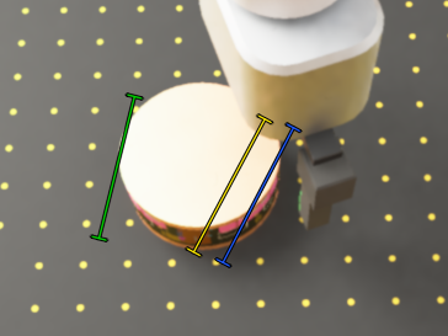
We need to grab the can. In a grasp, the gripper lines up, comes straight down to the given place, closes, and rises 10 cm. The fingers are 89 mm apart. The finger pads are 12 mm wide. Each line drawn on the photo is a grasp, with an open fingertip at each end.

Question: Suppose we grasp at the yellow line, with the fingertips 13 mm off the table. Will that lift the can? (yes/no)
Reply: yes
